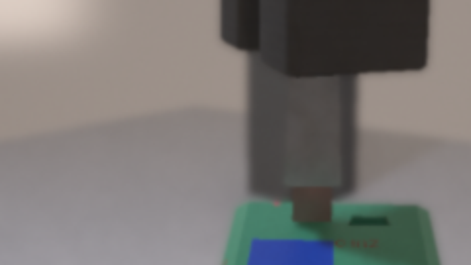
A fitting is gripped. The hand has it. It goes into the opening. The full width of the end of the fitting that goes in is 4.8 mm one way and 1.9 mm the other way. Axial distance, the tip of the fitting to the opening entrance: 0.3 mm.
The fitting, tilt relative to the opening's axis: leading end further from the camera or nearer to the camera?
nearer
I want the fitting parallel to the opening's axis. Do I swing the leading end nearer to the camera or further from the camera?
further
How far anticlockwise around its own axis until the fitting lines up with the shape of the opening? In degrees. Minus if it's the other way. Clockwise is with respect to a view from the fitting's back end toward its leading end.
-1.9
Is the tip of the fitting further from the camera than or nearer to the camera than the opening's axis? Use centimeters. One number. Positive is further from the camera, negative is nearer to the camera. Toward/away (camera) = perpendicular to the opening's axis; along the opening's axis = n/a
0.0
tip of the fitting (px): (311, 218)
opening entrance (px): (368, 220)
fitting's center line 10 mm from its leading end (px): (313, 139)
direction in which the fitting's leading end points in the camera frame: [-0.02, 0.96, 0.27]
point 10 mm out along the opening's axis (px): (371, 145)
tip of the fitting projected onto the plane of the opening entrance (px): (311, 221)
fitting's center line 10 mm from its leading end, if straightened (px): (312, 143)
